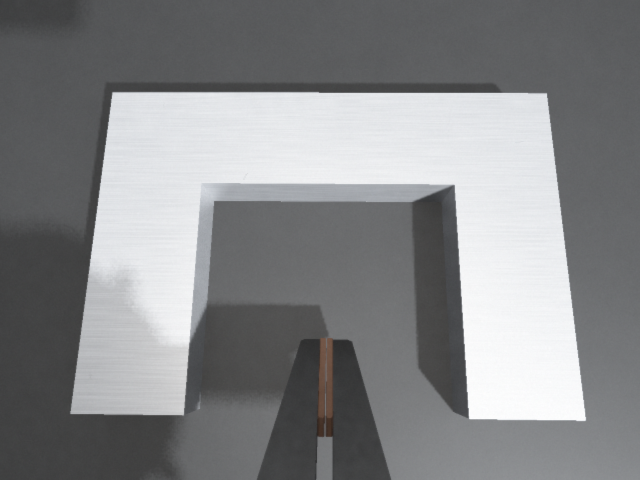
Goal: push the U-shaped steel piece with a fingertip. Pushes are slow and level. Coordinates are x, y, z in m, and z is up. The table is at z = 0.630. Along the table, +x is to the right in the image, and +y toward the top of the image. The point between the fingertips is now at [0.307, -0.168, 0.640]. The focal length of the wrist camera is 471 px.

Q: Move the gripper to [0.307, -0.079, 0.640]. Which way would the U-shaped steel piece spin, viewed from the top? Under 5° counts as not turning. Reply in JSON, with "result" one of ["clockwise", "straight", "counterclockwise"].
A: {"result": "straight"}

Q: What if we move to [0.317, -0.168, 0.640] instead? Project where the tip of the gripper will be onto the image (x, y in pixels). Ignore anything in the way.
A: [363, 347]

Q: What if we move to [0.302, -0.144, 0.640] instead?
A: [310, 261]

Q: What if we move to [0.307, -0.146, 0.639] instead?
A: [326, 269]

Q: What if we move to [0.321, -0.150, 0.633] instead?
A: [375, 285]
